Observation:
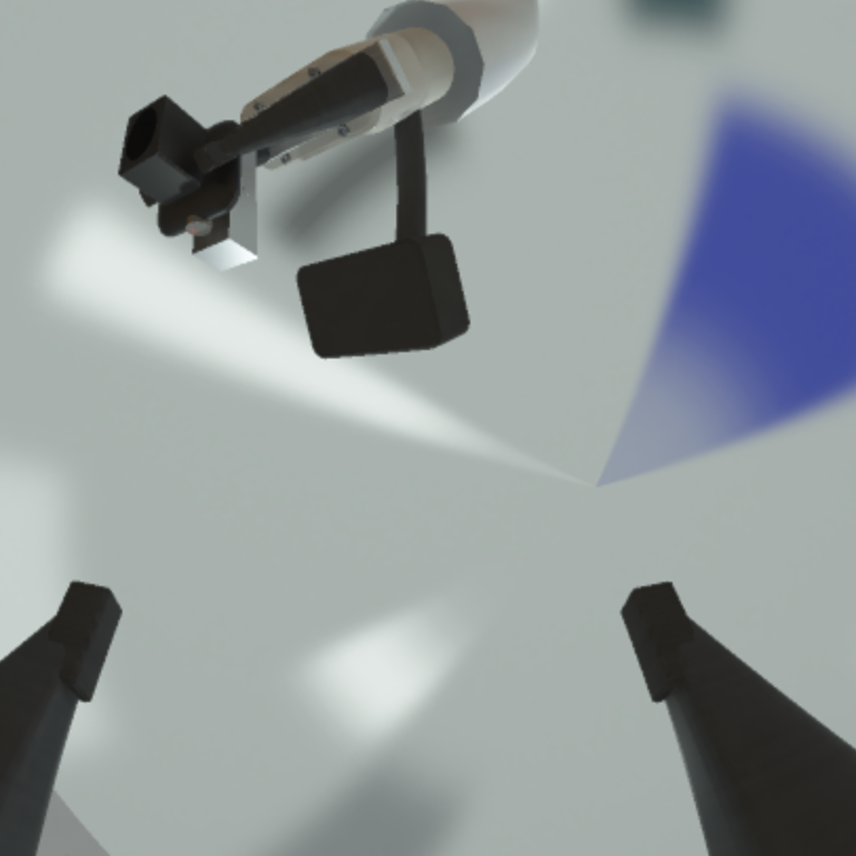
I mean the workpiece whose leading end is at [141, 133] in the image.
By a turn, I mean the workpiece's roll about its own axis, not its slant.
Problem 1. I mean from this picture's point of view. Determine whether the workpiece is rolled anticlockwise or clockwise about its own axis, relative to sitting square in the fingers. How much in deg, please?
Anticlockwise, 15°
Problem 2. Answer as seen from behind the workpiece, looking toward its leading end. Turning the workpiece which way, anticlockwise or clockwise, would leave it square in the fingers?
Anticlockwise
